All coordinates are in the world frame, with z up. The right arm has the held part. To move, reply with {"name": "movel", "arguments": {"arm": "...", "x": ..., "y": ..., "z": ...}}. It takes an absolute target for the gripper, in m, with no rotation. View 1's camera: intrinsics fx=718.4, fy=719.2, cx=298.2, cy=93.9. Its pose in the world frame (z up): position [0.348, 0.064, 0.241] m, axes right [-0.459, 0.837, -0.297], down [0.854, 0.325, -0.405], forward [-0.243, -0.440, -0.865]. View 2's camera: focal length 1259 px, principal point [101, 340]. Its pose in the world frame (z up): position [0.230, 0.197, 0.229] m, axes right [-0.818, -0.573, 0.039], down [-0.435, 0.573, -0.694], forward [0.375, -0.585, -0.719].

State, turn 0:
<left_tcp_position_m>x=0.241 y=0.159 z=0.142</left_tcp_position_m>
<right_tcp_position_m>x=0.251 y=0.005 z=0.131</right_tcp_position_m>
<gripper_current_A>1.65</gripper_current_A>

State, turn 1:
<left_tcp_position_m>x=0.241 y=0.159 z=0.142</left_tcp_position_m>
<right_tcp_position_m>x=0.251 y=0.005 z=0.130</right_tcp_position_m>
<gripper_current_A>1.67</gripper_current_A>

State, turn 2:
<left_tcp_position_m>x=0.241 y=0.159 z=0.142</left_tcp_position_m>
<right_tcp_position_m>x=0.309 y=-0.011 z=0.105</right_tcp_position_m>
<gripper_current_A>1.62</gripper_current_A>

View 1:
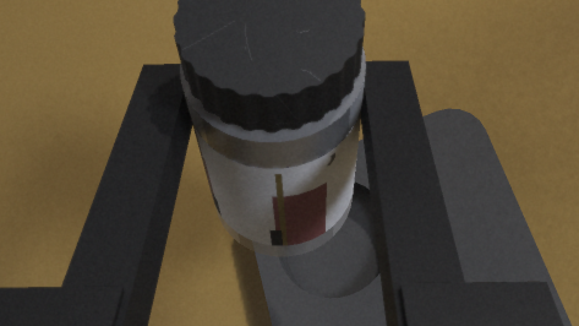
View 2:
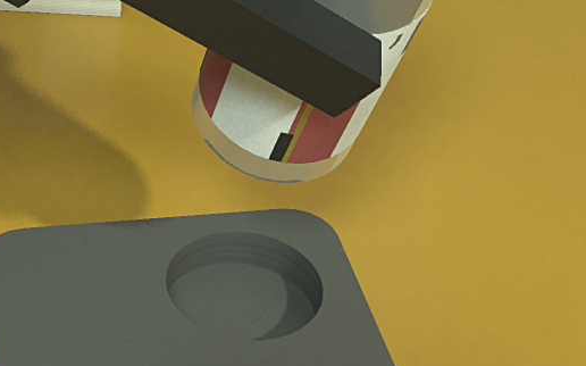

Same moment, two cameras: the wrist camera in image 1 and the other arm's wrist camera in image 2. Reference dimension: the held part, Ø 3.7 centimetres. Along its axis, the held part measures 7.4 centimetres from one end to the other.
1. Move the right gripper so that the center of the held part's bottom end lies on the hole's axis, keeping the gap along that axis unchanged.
{"name": "movel", "arguments": {"arm": "right", "x": 0.309, "y": -0.010, "z": 0.105}}

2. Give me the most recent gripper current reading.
1.62 A

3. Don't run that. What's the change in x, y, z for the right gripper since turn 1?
x=0.058 y=-0.016 z=-0.025
